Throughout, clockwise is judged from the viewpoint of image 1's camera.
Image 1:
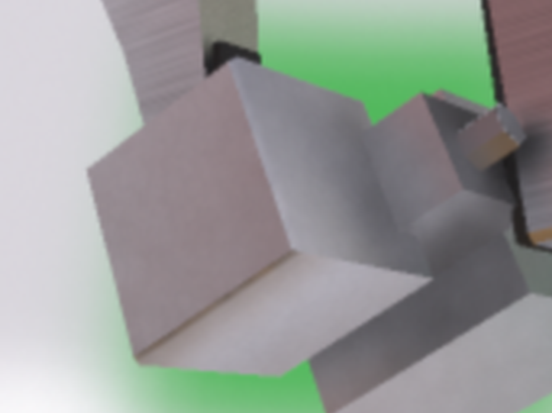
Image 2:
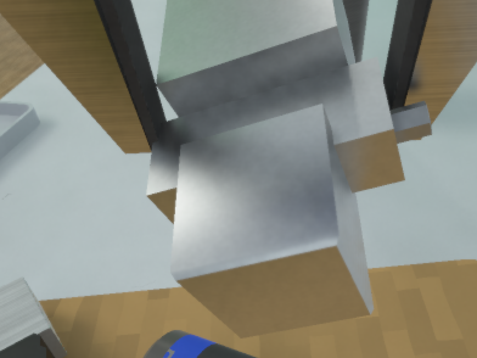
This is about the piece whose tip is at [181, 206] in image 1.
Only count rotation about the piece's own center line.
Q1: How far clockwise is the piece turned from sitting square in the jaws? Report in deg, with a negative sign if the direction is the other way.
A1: -18

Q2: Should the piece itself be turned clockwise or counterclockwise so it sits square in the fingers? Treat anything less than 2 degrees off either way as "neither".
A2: Clockwise

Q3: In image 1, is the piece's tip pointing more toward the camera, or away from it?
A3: Toward
